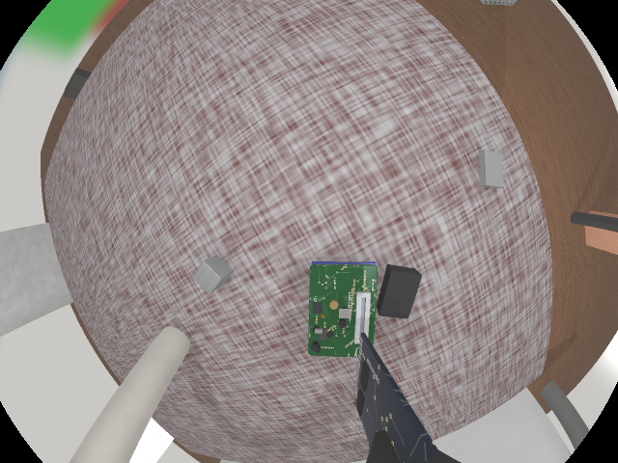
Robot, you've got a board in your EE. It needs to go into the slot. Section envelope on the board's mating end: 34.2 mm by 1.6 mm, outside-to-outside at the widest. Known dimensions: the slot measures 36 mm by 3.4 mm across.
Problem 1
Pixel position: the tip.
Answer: (358, 367)
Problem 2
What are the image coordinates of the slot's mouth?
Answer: (362, 319)
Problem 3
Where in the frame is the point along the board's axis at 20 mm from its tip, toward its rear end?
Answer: (371, 397)
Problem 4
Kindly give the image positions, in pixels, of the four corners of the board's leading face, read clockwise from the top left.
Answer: (360, 332), (364, 332), (356, 395), (353, 396)
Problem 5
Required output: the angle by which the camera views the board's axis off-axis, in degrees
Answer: 37.9
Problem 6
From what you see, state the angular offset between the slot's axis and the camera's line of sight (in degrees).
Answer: 17.0
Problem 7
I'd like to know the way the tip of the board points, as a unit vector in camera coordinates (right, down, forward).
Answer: [0.00, 0.00, 1.00]
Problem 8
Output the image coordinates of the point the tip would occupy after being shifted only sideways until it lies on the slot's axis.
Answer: (379, 371)
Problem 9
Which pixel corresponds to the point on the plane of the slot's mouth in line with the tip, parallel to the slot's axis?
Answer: (351, 316)
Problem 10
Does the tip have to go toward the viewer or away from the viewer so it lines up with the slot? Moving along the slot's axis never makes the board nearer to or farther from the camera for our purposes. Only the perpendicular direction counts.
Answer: Away
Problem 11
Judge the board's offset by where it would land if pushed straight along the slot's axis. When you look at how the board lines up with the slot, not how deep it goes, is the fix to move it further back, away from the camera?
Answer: Yes
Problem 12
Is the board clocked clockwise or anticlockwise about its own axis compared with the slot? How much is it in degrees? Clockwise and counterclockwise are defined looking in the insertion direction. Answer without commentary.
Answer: 0.4° anticlockwise
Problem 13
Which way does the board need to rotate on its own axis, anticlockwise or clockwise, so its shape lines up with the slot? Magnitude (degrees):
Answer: 0.4° clockwise
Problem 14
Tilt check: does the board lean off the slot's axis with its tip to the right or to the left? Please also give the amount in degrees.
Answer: 8.1° left
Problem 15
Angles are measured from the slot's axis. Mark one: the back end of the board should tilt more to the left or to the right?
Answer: left
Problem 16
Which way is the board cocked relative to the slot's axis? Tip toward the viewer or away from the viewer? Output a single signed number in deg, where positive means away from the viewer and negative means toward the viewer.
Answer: -8.6
